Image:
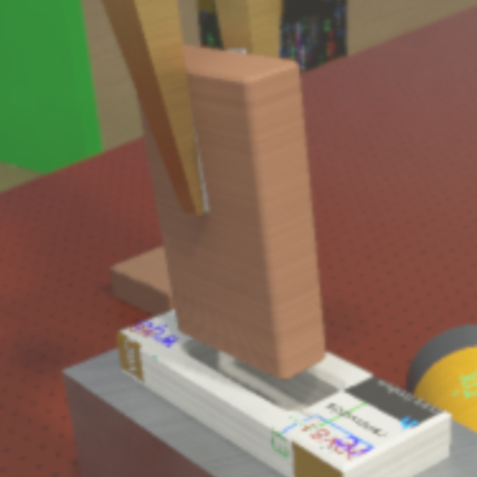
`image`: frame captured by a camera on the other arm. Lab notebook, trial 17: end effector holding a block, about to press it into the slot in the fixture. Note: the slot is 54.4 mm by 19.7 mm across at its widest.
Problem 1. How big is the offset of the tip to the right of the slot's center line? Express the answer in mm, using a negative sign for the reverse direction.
-2.7
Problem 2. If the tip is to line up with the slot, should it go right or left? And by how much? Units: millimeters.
Right, 2.7 mm
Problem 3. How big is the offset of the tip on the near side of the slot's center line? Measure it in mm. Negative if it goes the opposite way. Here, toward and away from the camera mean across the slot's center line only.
+0.3
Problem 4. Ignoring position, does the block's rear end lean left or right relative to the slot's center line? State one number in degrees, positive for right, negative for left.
-3.2
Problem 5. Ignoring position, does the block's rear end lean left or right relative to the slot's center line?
Left
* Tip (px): [249, 345]
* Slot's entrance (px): [259, 365]
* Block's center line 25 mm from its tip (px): [238, 267]
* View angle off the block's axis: 63.5 degrees
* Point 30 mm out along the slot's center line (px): [253, 273]
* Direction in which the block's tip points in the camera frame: [0.14, 0.82, 0.55]
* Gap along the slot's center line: 7.3 mm
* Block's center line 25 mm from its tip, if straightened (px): [243, 267]
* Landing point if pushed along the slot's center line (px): [250, 366]
